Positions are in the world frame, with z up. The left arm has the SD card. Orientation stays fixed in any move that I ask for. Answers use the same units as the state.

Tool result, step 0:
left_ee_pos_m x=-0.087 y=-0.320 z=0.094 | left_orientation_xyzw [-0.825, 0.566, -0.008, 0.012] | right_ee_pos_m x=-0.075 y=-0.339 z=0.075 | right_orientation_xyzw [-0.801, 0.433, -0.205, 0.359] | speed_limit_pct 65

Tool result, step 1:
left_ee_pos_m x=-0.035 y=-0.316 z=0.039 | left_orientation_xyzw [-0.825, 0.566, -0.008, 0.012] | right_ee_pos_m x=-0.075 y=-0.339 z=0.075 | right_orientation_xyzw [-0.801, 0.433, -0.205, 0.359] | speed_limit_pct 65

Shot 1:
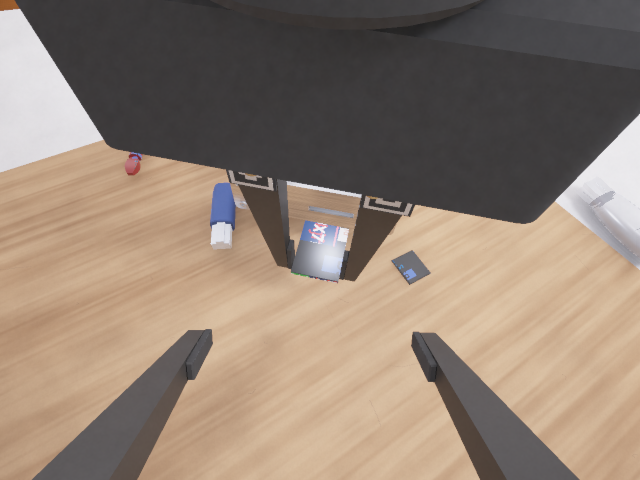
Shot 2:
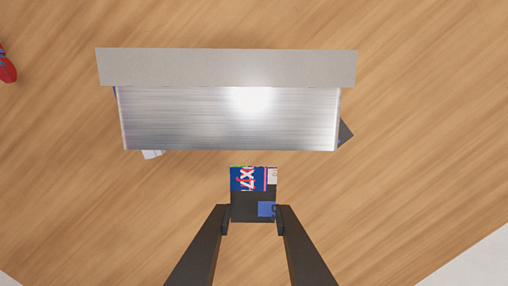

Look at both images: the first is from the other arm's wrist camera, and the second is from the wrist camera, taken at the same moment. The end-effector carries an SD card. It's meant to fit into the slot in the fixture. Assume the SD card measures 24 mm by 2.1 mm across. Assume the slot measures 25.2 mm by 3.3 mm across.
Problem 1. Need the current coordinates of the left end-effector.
x=-0.035 y=-0.316 z=0.039
